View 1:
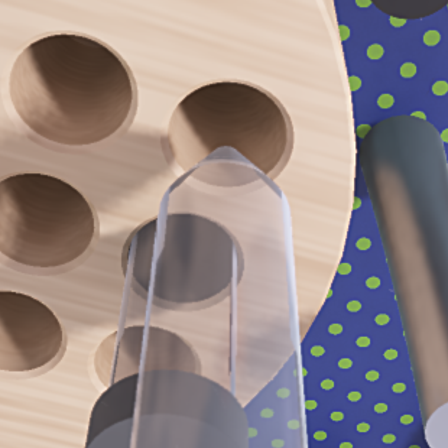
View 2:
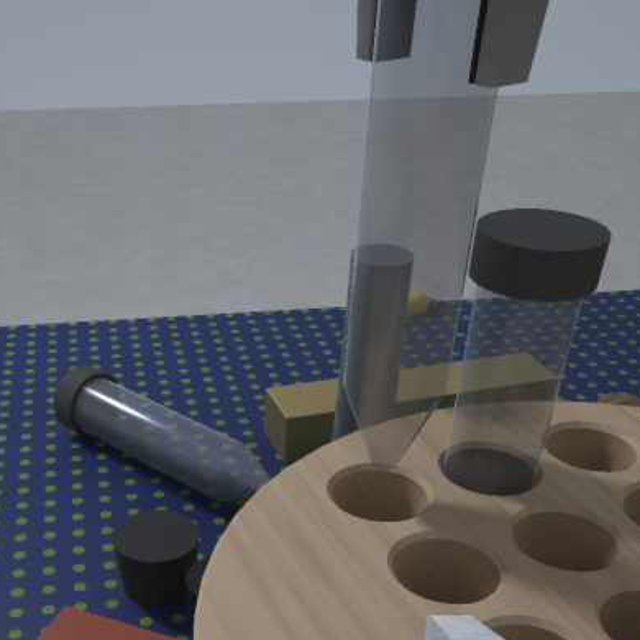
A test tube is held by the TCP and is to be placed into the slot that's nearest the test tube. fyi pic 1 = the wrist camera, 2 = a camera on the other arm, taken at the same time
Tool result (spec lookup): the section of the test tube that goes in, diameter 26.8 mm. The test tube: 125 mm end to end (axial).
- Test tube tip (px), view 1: (225, 159)
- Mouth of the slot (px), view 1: (227, 139)
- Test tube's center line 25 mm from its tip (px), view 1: (224, 222)
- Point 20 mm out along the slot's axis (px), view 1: (226, 185)
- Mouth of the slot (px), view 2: (380, 491)
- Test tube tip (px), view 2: (384, 464)
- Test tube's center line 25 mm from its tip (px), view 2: (394, 381)
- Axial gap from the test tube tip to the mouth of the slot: 9.2 mm
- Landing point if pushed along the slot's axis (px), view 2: (380, 491)
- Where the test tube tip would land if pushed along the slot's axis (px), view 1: (226, 139)
